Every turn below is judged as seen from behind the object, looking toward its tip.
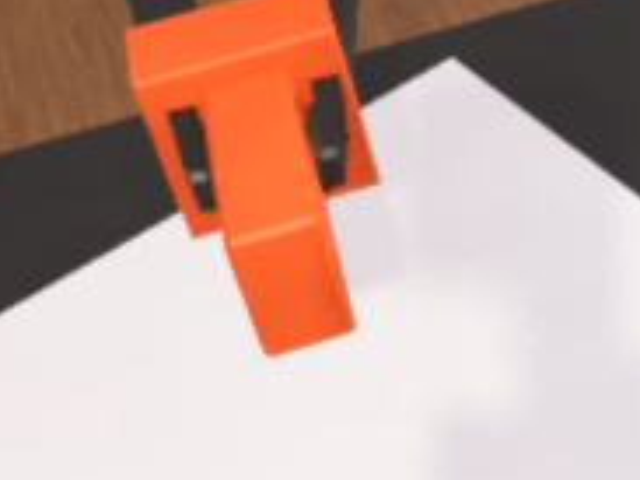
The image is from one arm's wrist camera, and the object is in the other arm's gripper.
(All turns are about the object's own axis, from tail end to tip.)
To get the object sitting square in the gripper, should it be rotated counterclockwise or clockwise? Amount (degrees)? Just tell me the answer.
6° counterclockwise
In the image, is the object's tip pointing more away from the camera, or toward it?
Toward
